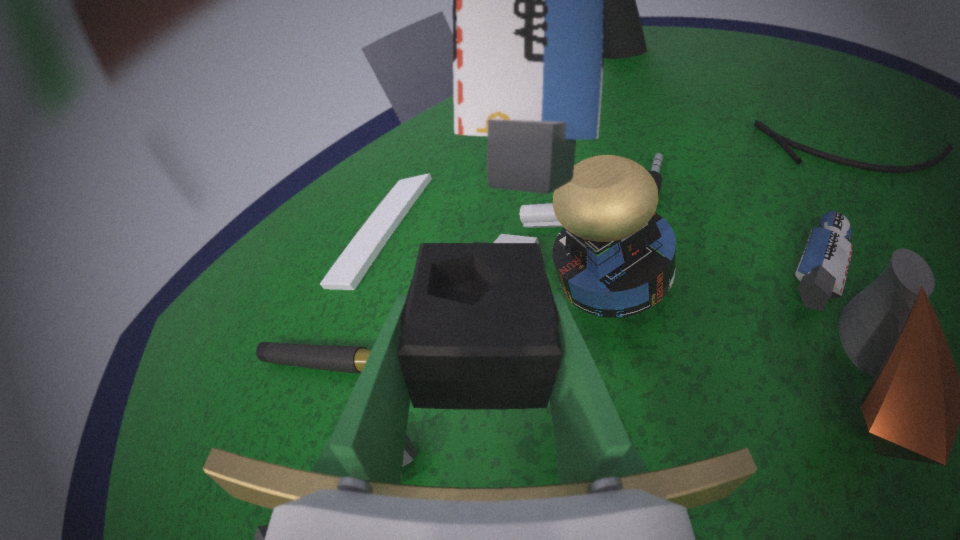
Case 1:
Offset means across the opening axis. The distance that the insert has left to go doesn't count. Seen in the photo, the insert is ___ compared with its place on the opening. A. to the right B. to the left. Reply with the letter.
A
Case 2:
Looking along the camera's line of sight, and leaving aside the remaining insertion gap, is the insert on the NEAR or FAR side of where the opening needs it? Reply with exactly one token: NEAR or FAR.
NEAR
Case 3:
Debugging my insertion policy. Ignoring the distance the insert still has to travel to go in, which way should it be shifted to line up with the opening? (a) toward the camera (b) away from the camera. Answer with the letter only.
b
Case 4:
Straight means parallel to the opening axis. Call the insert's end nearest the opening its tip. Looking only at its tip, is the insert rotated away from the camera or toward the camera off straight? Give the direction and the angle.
Toward the camera, 9°
